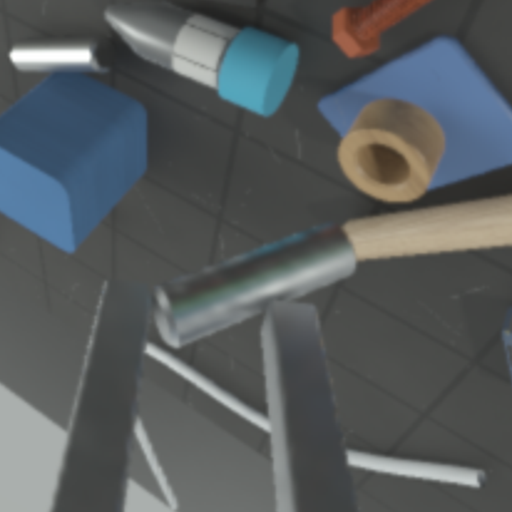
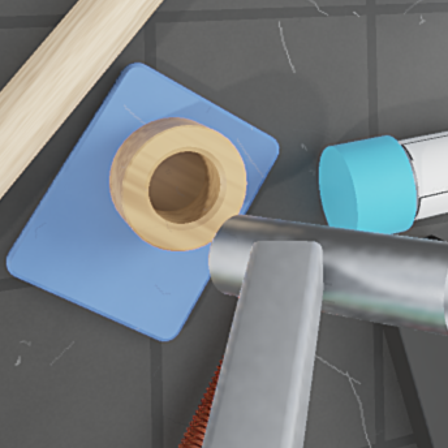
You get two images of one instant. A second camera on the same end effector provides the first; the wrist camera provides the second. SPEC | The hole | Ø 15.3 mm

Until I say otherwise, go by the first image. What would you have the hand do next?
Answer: Swing the held part's back end 33° right, pivoting on its tip. Move the held part 0.7 mm left and 5.0 mm farther from the camera. Then guide it straight in.
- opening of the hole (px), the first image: (382, 167)
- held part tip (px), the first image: (342, 246)
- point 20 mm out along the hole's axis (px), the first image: (356, 215)
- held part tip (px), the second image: (229, 252)
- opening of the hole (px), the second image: (186, 188)
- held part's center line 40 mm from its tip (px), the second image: (427, 284)
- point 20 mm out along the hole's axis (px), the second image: (211, 207)
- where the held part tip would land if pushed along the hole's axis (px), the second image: (182, 212)
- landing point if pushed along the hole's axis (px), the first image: (390, 157)
